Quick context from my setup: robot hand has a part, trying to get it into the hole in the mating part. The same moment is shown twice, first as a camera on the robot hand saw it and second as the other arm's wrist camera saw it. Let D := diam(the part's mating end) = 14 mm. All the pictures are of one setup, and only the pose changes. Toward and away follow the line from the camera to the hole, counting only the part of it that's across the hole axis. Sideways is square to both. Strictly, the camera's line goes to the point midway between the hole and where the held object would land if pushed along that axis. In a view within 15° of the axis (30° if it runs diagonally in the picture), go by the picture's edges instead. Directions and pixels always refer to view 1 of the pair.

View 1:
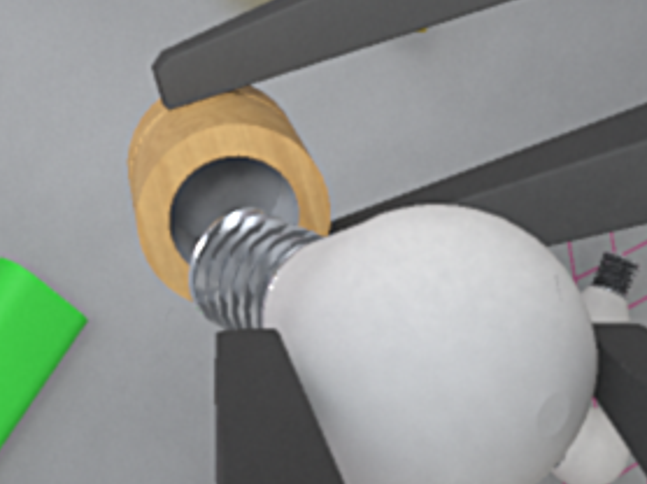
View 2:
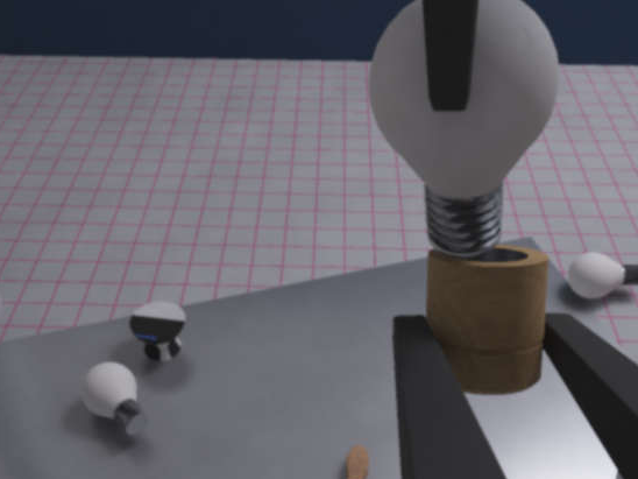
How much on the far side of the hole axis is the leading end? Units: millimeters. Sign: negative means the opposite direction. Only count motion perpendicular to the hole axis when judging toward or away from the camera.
+4.1
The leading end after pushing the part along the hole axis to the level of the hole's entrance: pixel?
[232, 255]
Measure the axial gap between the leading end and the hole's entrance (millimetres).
3.4

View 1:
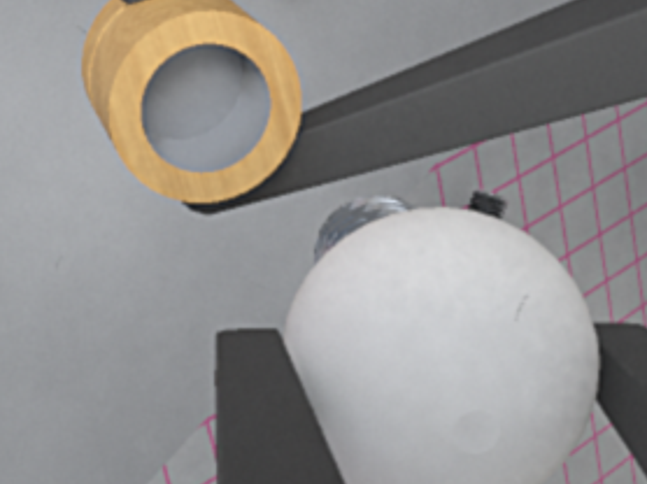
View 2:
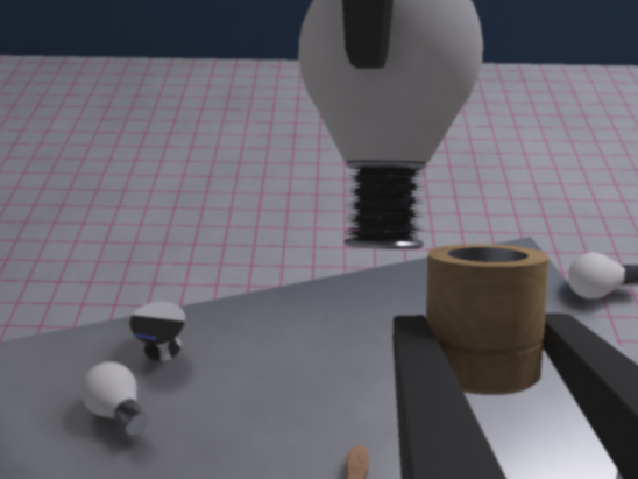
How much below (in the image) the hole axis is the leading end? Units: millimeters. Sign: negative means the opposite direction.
+16.3
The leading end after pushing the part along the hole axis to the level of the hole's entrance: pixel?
[360, 238]
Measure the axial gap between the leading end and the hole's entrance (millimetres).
4.2

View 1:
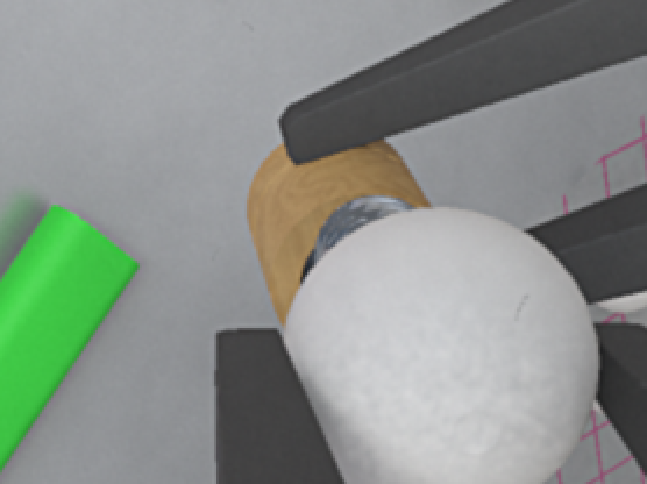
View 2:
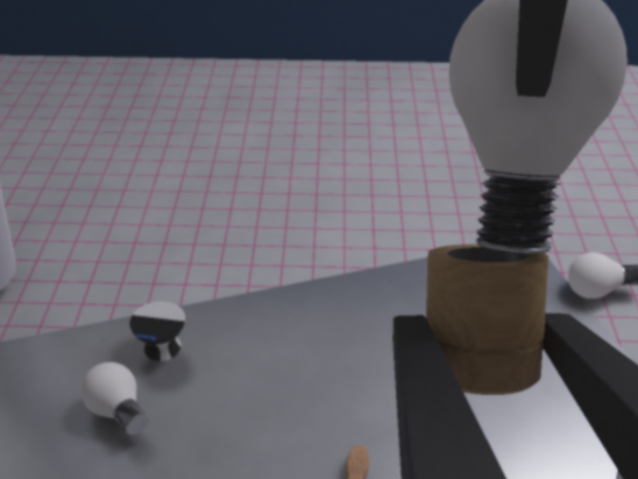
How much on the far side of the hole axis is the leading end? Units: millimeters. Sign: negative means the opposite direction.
-3.9
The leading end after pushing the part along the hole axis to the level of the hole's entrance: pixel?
[368, 244]
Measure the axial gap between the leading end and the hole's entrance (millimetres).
1.6

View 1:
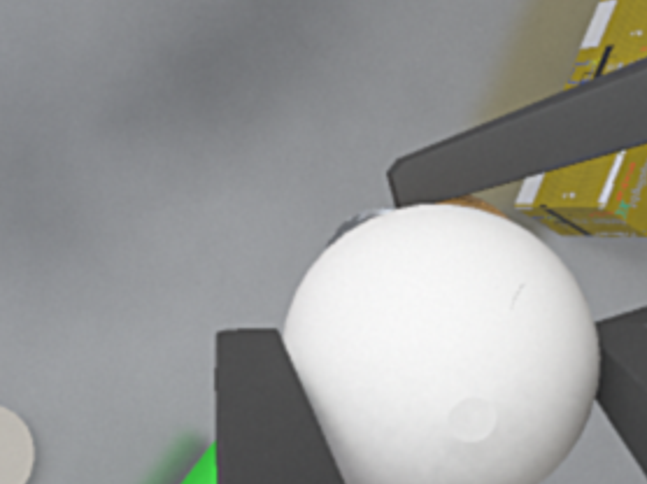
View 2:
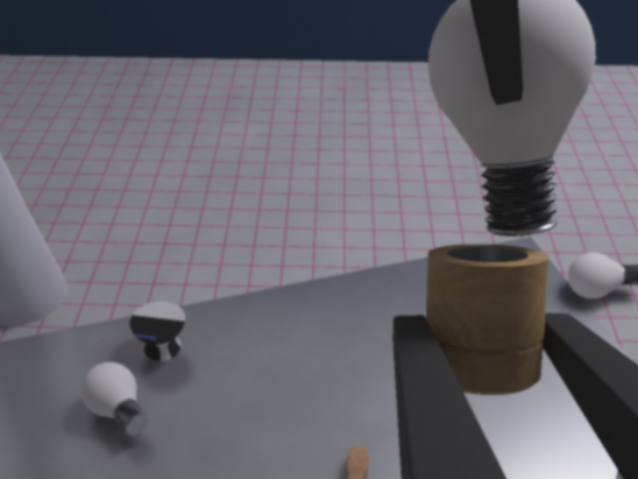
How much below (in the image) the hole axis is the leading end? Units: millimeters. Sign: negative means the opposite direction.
-5.9
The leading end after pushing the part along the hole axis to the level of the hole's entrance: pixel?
[378, 257]
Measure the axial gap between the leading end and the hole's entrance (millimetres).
3.7

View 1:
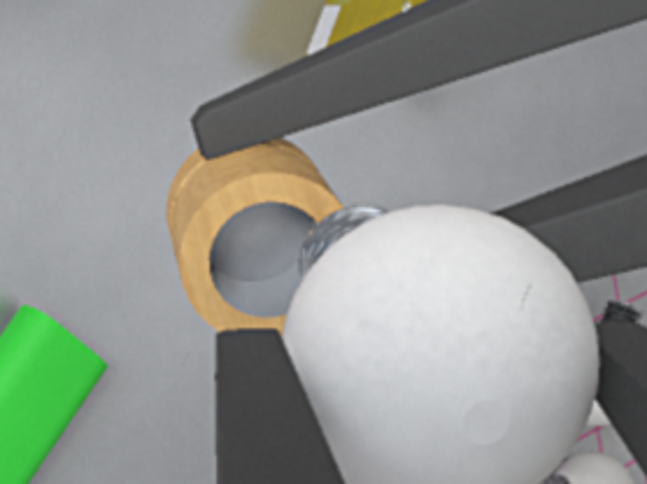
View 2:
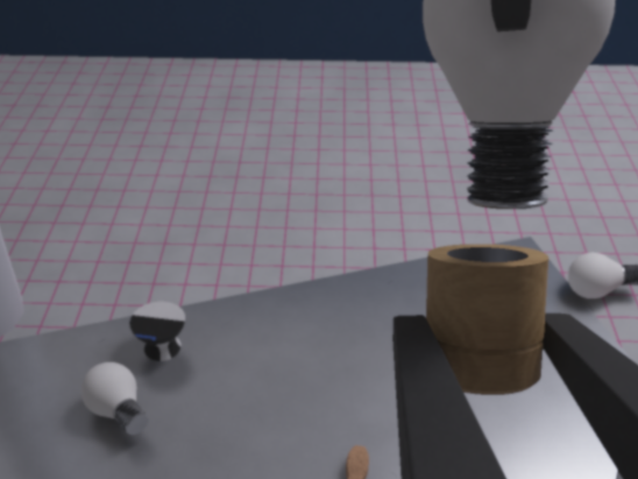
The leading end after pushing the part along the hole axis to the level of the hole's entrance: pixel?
[339, 234]
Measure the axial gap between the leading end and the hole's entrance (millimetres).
10.8

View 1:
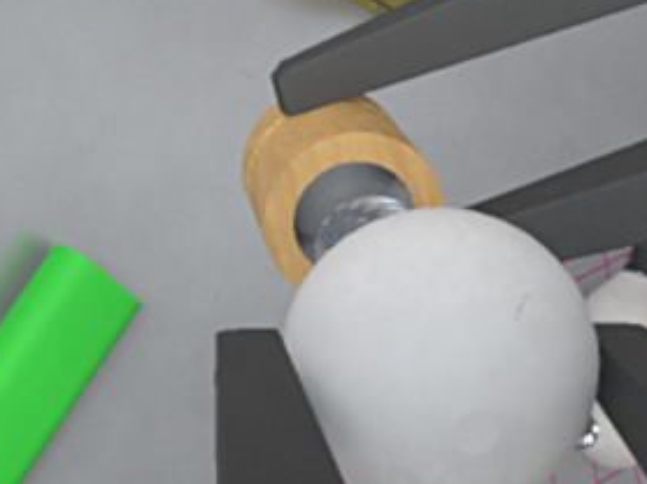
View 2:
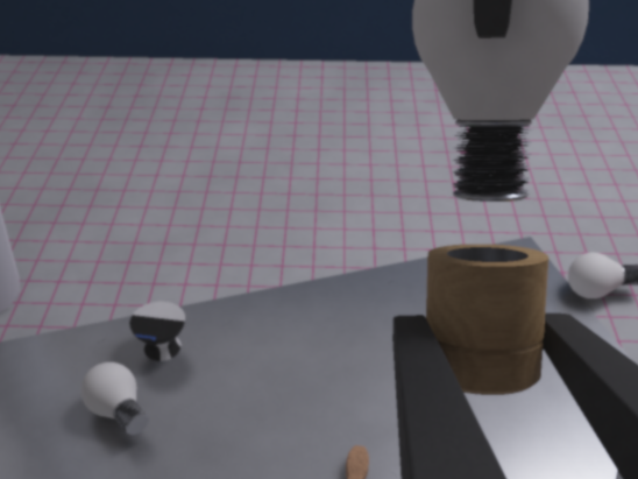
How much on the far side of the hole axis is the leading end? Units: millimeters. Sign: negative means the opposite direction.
0.0
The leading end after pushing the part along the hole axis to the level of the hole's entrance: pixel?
[354, 220]
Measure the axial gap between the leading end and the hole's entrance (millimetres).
10.6
